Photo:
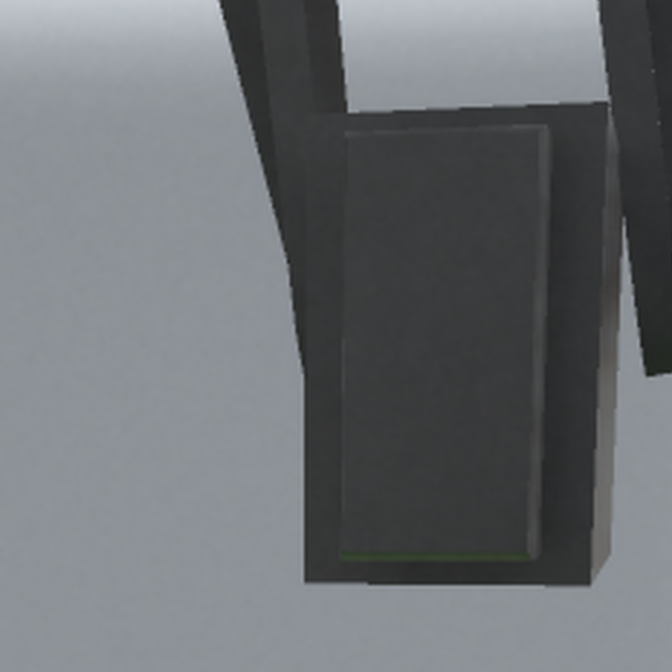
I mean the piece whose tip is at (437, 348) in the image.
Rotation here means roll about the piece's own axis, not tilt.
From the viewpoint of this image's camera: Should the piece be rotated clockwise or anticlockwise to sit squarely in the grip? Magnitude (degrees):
10° anticlockwise
